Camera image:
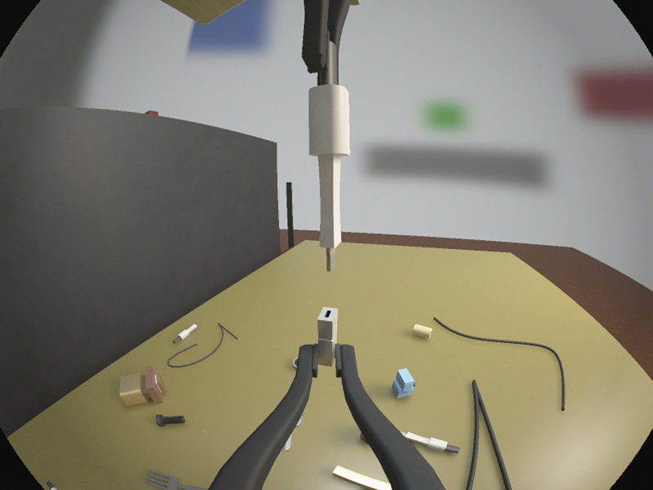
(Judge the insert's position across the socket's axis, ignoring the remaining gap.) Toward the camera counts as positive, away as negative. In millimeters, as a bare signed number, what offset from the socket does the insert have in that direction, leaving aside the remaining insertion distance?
8.8

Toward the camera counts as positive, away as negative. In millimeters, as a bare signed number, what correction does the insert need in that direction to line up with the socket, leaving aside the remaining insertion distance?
-8.8

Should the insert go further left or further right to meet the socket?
left

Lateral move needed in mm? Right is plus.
-0.8 mm

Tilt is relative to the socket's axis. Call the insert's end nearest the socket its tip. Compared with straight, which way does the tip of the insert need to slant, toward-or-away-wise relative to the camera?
Toward the camera

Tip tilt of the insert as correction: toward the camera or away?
As correction, the tip should be tilted 2° toward the camera.

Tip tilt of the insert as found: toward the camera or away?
As found, the tip is tilted 2° away from the camera.
